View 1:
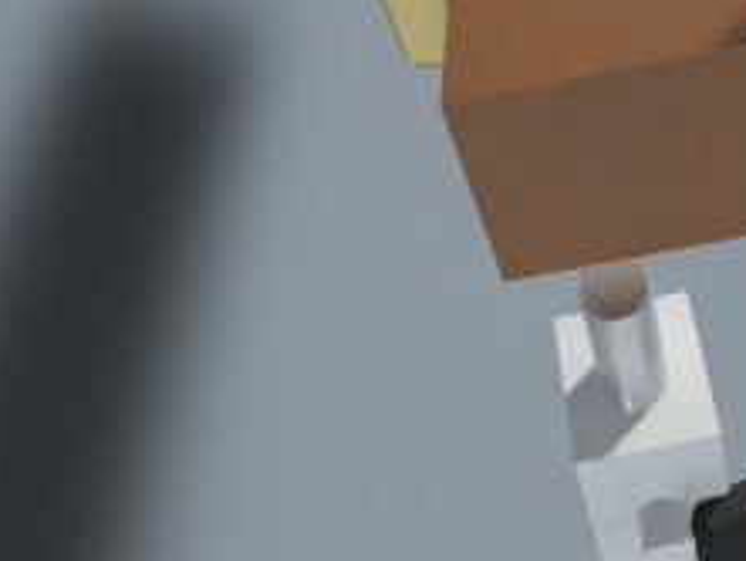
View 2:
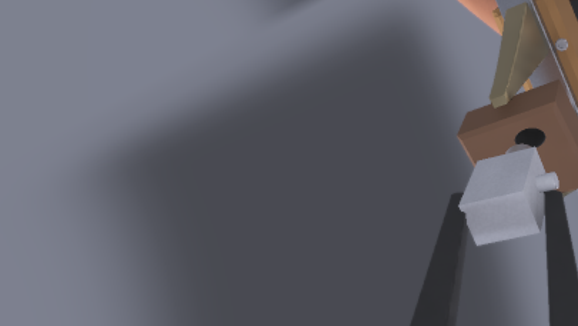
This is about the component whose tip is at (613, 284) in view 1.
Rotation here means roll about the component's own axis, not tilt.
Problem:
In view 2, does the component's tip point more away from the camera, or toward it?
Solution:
away

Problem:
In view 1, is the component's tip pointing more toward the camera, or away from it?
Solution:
toward

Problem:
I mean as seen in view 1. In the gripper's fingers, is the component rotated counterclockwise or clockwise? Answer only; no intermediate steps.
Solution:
clockwise

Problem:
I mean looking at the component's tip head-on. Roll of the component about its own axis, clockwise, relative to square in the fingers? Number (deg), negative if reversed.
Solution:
18
